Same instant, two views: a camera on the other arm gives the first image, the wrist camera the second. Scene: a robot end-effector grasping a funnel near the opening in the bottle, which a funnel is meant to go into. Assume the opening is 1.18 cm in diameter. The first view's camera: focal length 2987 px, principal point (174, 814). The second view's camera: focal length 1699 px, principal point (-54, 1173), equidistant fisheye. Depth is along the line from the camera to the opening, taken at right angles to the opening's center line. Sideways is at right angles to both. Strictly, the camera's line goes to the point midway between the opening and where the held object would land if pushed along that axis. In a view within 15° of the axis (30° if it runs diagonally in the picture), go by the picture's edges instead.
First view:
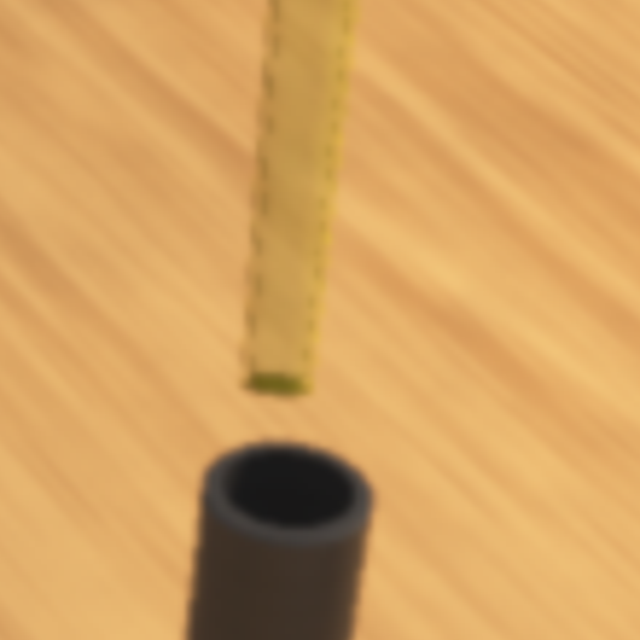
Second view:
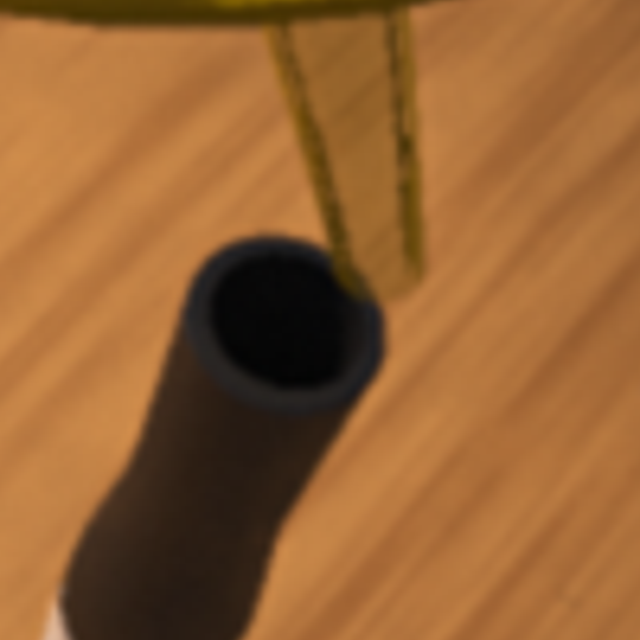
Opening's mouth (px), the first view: (288, 488)
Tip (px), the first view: (276, 388)
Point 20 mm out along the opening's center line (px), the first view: (315, 290)
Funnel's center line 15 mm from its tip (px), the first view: (293, 207)
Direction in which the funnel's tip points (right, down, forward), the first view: [-0.08, 0.92, 0.38]
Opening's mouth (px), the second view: (287, 319)
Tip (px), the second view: (380, 261)
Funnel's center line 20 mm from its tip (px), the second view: (357, 130)
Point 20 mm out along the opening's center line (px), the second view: (353, 181)
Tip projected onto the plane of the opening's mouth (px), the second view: (337, 339)
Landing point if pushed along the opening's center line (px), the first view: (261, 506)
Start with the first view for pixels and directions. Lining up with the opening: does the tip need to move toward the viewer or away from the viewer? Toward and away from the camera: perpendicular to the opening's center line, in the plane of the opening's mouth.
Away
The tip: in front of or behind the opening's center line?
In front
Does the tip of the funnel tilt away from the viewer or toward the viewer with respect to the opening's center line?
Toward
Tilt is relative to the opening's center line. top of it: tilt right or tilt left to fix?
right
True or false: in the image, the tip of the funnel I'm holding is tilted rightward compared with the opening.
True
